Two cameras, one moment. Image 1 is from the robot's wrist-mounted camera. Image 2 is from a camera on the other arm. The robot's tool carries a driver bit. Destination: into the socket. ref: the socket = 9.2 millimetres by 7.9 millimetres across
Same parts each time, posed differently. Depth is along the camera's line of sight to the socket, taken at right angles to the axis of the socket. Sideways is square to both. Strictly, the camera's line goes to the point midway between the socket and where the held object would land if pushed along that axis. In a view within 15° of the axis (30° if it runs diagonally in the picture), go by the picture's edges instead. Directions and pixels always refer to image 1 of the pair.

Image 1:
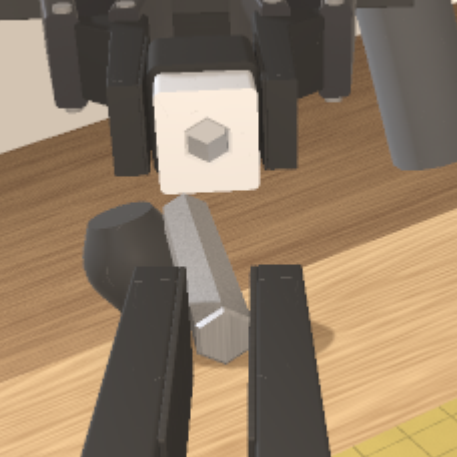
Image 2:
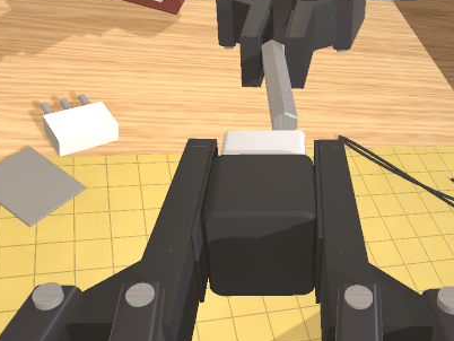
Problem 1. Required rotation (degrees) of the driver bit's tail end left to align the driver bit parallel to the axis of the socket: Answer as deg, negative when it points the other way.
6

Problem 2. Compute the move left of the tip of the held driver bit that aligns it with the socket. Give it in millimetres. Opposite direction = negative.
-5.2

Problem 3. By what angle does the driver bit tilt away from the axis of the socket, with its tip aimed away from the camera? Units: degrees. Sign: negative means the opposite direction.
5

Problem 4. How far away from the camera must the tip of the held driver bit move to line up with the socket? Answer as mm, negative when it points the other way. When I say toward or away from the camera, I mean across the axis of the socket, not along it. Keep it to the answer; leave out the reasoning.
-3.2

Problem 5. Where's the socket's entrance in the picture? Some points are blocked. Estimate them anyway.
[208, 142]

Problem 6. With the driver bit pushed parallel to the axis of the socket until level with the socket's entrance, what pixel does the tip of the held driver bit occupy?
[182, 159]

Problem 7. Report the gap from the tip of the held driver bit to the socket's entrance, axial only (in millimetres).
25.3

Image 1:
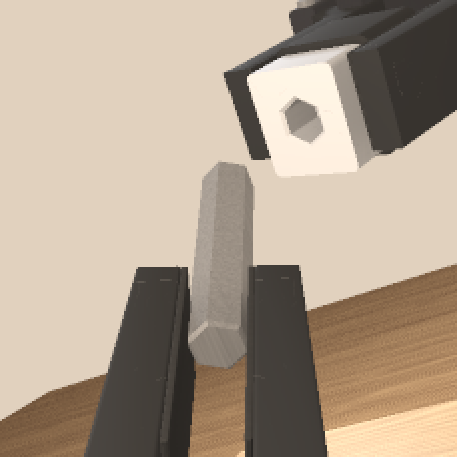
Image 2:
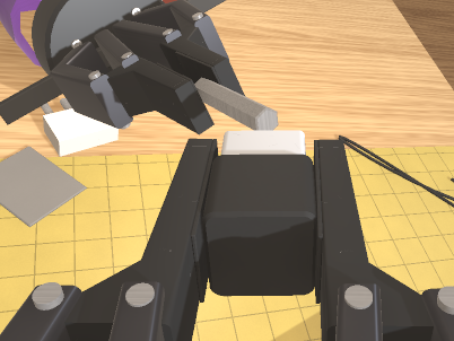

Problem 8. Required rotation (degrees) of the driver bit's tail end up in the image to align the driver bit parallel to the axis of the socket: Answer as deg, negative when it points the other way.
22

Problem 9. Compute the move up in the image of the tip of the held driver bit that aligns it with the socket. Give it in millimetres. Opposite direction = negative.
1.5

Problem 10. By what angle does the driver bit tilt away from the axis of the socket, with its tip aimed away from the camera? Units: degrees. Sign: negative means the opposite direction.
27

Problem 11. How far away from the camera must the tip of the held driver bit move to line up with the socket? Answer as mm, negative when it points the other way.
-0.6

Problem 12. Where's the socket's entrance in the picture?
[301, 122]

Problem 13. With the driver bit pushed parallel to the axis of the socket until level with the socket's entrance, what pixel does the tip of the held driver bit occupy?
[303, 131]

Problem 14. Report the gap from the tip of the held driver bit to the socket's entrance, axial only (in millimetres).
24.3
